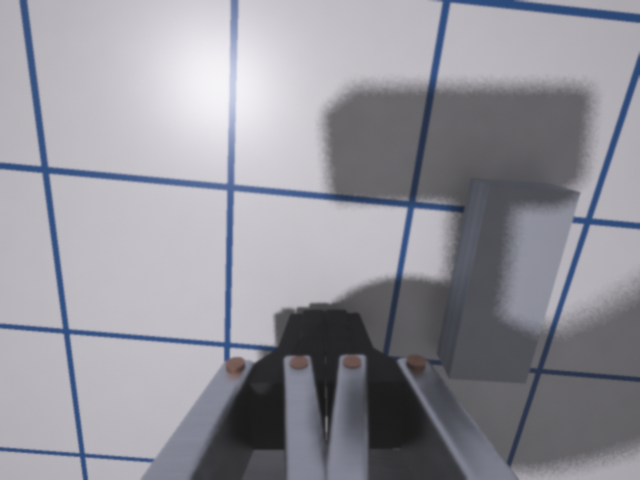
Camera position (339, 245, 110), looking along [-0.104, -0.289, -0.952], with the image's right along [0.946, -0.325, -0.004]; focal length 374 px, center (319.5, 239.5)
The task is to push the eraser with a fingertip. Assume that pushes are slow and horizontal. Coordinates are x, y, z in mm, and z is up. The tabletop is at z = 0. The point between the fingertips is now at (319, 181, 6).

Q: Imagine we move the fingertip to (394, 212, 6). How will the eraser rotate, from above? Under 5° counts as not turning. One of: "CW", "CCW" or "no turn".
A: CW
